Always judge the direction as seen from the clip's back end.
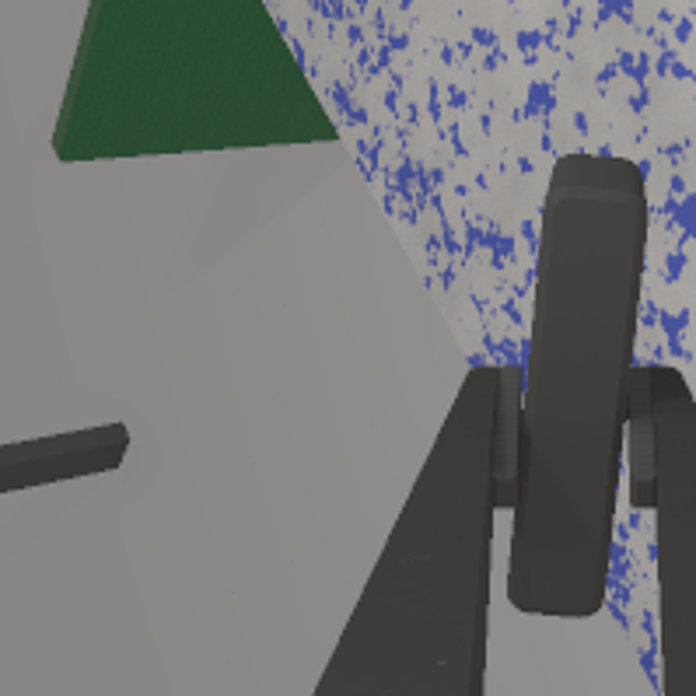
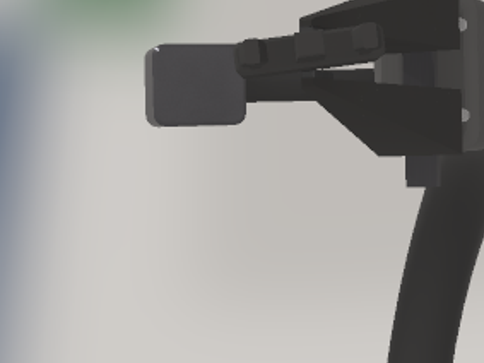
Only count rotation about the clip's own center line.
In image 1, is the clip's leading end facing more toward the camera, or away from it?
Away
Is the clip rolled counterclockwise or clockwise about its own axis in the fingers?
Clockwise
